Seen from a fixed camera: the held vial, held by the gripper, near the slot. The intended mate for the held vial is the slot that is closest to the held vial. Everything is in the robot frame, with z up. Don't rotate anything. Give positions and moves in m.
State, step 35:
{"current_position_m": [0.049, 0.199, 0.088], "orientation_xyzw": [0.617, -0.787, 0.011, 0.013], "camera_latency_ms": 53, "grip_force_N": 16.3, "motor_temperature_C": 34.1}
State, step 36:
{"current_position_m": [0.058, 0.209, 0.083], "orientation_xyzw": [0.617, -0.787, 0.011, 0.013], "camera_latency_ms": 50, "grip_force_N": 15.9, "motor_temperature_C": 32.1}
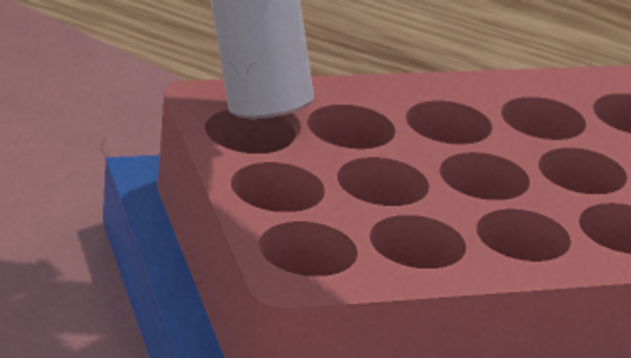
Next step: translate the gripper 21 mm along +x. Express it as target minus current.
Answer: [0.021, 0.000, 0.000]
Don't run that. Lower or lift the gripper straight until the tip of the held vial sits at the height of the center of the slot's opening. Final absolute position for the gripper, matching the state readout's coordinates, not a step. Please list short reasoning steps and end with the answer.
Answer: Now at [0.058, 0.209, 0.083]
Move by [0.000, 0.000, -0.004]
x: 0.058 + 0.000 = 0.058
y: 0.209 + 0.000 = 0.209
z: 0.083 - 0.004 = 0.079
Final answer: [0.058, 0.209, 0.079]
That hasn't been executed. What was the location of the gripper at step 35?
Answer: [0.049, 0.199, 0.088]
